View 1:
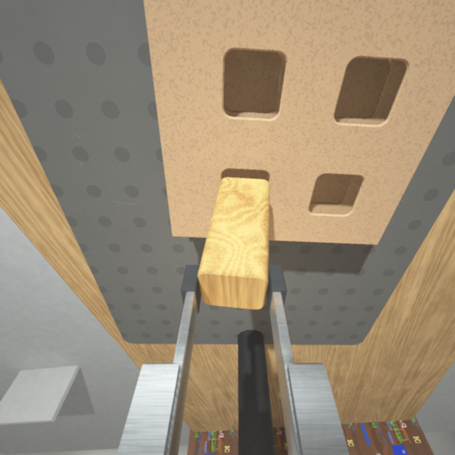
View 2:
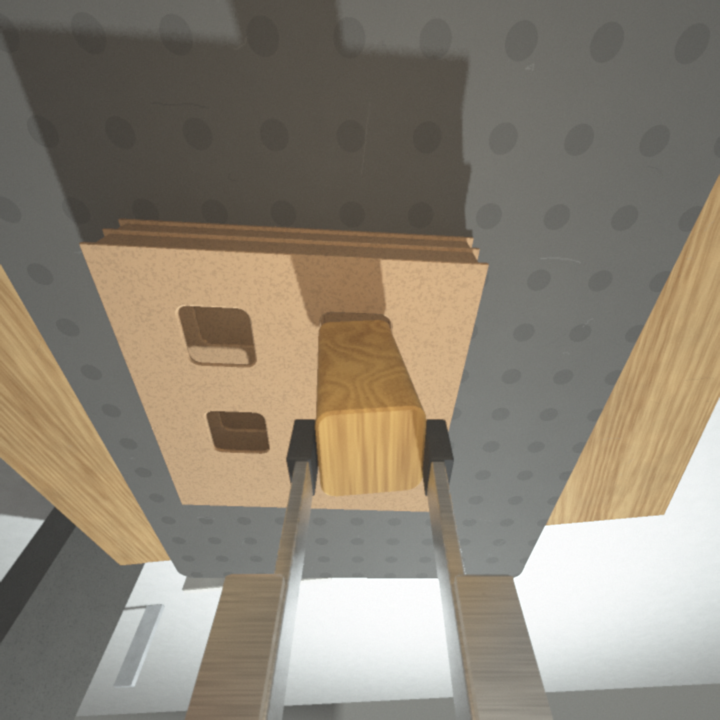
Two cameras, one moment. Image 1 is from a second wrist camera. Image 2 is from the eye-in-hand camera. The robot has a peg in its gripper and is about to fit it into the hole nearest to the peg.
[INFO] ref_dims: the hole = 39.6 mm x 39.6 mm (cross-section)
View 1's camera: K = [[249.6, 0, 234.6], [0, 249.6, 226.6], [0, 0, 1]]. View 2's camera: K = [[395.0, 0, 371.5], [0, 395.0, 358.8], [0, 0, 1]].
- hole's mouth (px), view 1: (244, 191)
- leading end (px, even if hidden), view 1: (244, 197)
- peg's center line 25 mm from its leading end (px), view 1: (241, 218)
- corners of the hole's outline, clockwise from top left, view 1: (221, 168), (270, 171), (264, 212), (220, 210)
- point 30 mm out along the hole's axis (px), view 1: (245, 210)
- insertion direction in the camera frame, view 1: [0.00, -0.59, 0.80]
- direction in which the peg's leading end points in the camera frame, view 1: [0.11, -0.72, 0.68]
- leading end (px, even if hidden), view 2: (355, 353)
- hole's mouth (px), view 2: (355, 344)
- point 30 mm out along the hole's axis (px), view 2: (353, 376)
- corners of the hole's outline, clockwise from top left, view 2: (320, 312), (392, 316), (386, 372), (321, 369)
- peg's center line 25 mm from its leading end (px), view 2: (358, 374)
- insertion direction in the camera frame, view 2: [0.00, -0.59, 0.80]
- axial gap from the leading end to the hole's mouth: 9.2 mm
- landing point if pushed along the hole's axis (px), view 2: (355, 344)
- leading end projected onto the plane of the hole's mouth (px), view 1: (244, 191)

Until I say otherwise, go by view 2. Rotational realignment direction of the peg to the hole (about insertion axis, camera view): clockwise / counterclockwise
clockwise

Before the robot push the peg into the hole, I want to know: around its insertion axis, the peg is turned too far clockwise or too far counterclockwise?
Too far counterclockwise

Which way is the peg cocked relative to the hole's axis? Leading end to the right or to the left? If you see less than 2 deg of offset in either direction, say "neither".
left

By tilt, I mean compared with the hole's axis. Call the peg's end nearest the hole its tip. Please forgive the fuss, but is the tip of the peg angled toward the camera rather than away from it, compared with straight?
No

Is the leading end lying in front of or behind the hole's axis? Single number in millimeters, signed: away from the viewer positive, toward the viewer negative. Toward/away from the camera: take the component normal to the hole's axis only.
0.0

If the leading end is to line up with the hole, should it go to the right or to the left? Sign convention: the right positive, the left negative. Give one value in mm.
-0.1
